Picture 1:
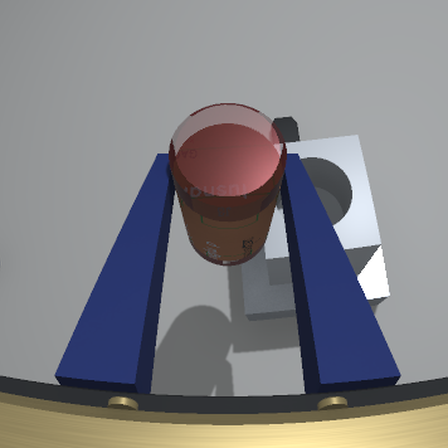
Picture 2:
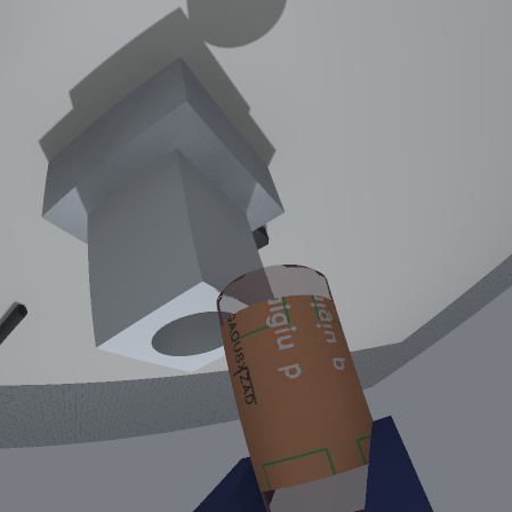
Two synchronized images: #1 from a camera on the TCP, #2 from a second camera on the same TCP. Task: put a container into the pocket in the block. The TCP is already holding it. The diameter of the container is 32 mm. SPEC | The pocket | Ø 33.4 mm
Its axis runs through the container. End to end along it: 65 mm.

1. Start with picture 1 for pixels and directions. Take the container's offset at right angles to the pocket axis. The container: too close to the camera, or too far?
Too close
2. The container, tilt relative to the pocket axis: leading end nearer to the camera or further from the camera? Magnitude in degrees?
0°
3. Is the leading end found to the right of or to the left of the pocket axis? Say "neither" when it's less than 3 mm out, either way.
left
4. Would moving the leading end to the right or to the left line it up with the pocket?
right
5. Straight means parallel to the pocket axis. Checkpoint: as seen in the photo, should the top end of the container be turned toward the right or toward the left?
left
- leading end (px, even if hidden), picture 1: [227, 228]
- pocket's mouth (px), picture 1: [313, 192]
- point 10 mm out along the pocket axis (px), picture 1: [314, 182]
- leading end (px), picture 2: [271, 289]
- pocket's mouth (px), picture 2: [198, 335]
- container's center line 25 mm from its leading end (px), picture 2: [292, 375]
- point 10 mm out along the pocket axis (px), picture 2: [205, 362]
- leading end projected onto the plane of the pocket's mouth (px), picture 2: [265, 273]
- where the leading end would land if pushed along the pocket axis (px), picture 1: [229, 232]
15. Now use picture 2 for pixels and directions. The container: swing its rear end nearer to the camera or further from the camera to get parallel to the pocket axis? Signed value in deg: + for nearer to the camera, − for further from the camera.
3
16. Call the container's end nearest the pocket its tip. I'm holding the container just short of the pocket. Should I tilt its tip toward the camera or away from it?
Away from the camera.
